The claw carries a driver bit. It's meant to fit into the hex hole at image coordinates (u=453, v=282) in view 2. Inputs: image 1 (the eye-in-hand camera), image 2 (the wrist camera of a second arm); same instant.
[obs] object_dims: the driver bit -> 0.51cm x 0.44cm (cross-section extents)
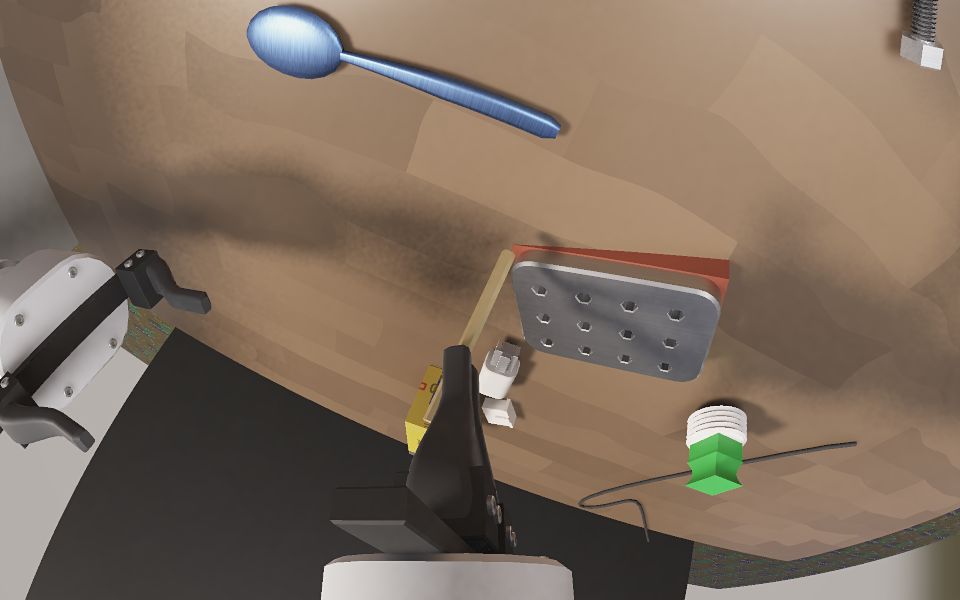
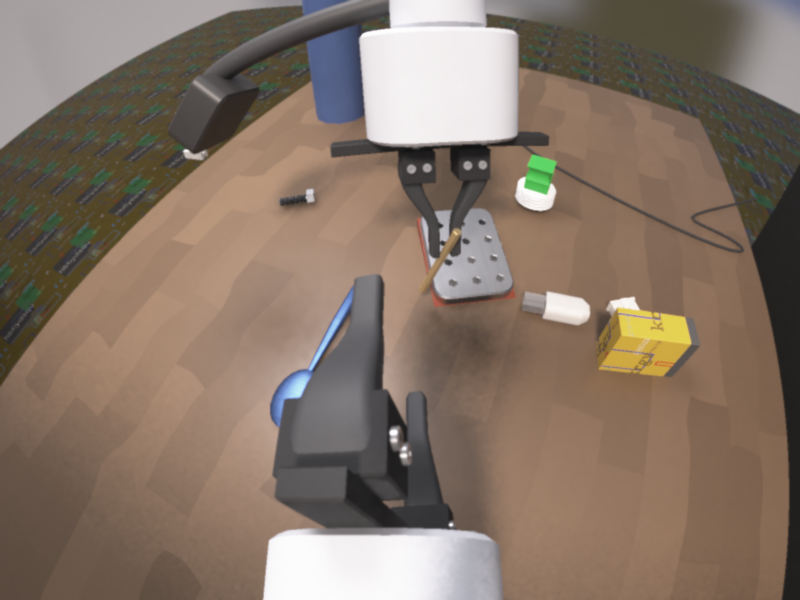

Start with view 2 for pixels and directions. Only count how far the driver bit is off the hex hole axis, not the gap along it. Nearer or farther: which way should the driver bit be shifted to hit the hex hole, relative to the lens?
Farther
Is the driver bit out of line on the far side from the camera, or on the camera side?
On the camera side, 13 mm.
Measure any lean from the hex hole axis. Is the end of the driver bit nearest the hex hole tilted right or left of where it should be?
left
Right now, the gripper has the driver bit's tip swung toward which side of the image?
Left
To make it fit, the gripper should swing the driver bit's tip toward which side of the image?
Right
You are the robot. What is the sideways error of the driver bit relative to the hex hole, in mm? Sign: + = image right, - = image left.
-21 mm
